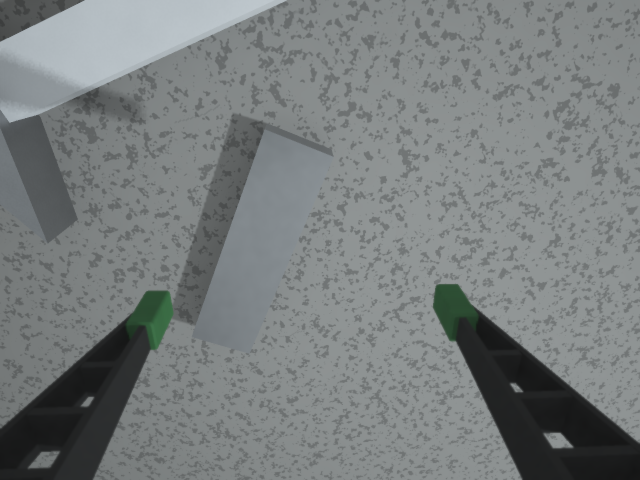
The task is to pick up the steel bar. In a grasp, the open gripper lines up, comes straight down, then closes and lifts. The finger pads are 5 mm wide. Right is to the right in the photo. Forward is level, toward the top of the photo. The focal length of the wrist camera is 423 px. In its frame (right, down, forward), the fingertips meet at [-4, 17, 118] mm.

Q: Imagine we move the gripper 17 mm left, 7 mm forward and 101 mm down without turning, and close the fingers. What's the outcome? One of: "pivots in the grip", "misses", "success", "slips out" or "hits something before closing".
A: pivots in the grip

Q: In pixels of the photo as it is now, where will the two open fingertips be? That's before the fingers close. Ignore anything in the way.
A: [190, 174] and [341, 172]

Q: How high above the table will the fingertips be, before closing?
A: 8 mm

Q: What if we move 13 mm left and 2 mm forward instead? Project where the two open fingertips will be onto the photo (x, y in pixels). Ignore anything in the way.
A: [123, 298] and [388, 291]

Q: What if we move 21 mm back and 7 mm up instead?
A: [176, 379] and [432, 371]
